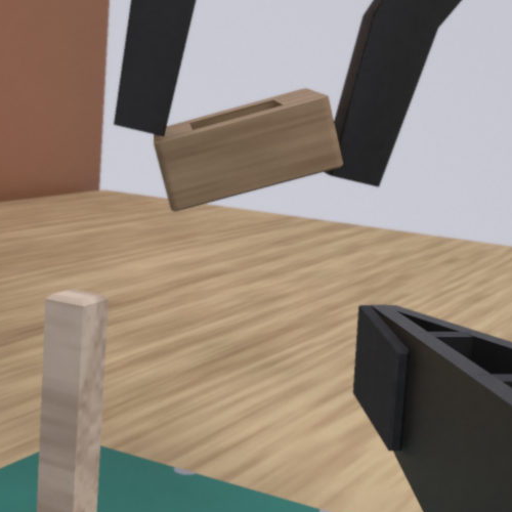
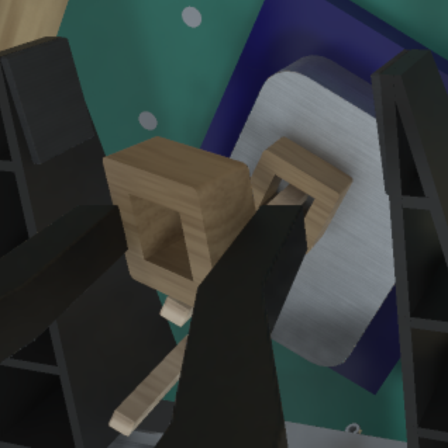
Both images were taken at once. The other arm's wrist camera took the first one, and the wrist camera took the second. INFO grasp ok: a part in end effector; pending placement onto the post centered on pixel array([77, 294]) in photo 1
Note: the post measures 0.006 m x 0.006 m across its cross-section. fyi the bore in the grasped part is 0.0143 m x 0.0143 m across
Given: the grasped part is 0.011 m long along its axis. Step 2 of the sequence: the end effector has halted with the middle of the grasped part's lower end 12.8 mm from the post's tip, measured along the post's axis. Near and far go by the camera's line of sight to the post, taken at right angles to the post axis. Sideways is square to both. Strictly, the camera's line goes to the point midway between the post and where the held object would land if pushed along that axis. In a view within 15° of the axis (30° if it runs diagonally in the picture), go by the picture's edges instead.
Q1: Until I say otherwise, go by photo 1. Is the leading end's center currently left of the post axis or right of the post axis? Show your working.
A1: Leading end at (249, 178), post at (77, 294)
Gap along the axis ≈ 12.8 mm
Pushed straight on, it lands at (243, 256)
Its miss has a component of 160.5 px right
Scale that way ≈ 6.74 px/mm
Offset = 160.5 / 6.74 = 23.8 mm
So: Right
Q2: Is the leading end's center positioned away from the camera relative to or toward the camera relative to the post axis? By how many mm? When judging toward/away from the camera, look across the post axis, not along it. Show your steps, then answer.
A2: Photo 1: leading end at (249, 178), post at (77, 294)
Photo 2: leading end at (211, 210), post at (172, 313)
Let g be the gap along the axis, d the offset away from photo 1's camera, and s the offset to the right in photo 1
s ≈ 23.8 mm
In photo 1 it looks 20.1 mm out along the axis: 0.98 g + 0.21 d - 0.02 s = 20.1
In photo 2 it looks -9.1 mm across the axis (down is positive): -0.69 d + 0.72 s = -9.1
Solving: g = 12.8 mm, d = 38.0 mm
So: 38.0 mm away
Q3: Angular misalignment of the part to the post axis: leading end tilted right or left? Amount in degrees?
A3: 19° right
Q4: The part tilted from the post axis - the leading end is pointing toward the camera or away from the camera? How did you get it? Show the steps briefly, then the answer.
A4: If it were straight, the part would be seen about 84° from end-on
It's seen about 82° from end-on
Its tail end leans 84 - 82 = 2° toward the camera, so its leading end points away from the camera
So: Away
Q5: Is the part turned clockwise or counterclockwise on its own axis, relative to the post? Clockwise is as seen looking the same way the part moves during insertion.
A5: Counterclockwise
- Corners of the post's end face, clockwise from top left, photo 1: (52, 294), (72, 288), (102, 294), (82, 300)
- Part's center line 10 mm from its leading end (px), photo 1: (235, 117)
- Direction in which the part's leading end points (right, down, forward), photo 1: [0.27, 0.93, 0.27]
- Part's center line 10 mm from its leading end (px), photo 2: (163, 235)
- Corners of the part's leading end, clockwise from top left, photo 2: (155, 134), (249, 163), (269, 287), (179, 250)
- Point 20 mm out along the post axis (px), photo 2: (108, 376)
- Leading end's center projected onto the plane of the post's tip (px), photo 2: (248, 179)
